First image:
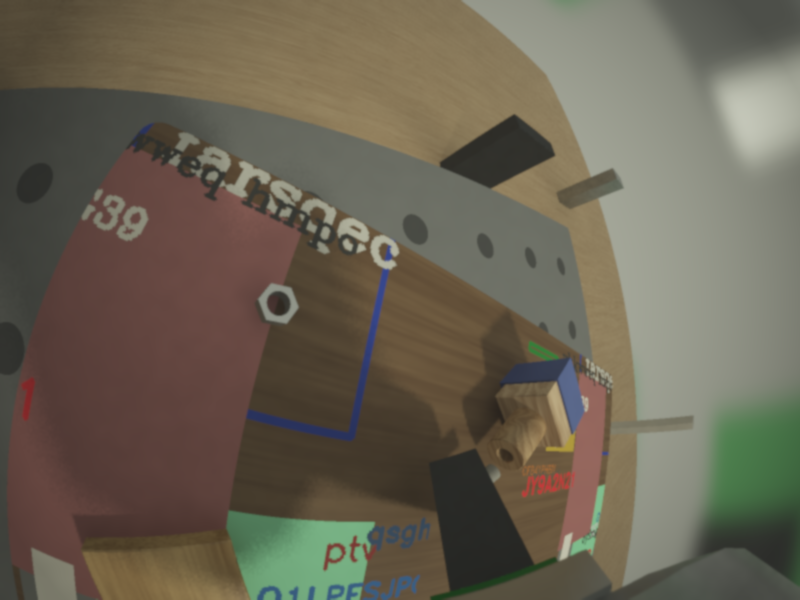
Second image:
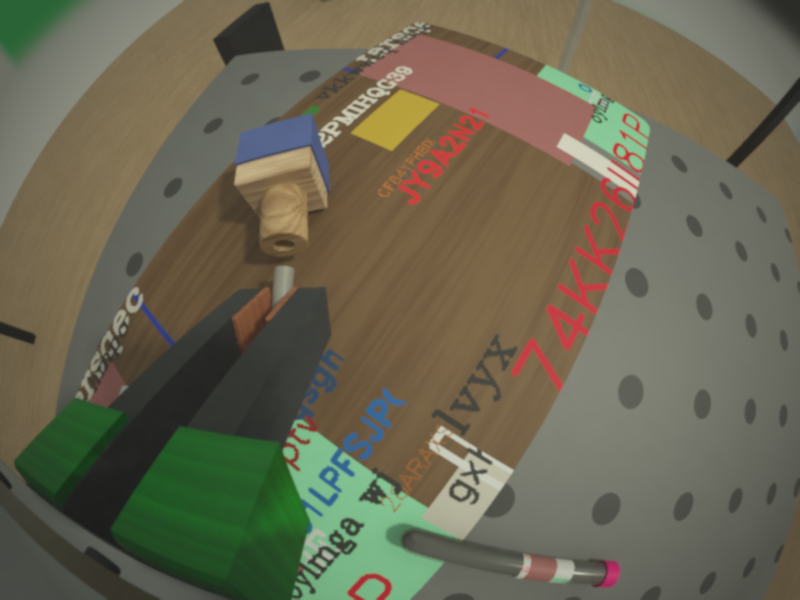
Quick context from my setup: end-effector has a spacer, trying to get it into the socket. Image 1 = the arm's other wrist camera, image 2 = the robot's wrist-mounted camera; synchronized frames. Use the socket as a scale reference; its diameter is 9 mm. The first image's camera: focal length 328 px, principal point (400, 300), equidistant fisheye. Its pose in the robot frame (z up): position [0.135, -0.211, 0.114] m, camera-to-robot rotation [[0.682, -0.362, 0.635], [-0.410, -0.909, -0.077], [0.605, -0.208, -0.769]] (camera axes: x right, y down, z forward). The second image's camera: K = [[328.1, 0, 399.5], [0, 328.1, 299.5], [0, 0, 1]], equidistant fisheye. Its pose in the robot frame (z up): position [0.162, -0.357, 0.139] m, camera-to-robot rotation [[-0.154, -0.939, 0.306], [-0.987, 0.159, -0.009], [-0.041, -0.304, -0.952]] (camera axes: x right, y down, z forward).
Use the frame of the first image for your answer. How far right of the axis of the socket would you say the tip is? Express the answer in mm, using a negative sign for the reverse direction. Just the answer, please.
0.2
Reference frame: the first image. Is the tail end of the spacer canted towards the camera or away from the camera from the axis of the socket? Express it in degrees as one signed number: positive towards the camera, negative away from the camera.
3
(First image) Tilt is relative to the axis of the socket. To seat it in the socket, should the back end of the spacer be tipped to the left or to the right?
right
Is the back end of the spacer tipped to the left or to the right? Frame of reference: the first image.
left
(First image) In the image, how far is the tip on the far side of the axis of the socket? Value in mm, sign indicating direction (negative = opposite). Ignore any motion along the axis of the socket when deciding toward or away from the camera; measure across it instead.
0.1
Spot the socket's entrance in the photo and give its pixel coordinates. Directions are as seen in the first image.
(504, 455)
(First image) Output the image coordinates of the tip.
(493, 471)
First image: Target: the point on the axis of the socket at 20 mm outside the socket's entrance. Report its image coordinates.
(482, 483)
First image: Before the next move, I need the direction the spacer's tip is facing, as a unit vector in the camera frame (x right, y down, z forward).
[0.80, -0.24, 0.56]
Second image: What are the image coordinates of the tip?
(284, 268)
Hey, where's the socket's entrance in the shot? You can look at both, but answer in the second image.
(283, 245)
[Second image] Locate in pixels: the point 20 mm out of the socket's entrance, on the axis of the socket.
(284, 288)
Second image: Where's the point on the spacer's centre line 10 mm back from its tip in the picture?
(282, 292)
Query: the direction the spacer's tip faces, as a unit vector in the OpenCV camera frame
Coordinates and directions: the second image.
[0.00, -0.98, 0.21]
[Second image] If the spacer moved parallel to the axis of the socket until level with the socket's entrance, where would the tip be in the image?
(284, 245)
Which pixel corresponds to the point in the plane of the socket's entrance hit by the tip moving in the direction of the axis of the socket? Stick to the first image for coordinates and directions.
(505, 456)
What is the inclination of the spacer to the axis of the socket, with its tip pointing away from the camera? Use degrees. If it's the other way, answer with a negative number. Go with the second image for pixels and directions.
-9
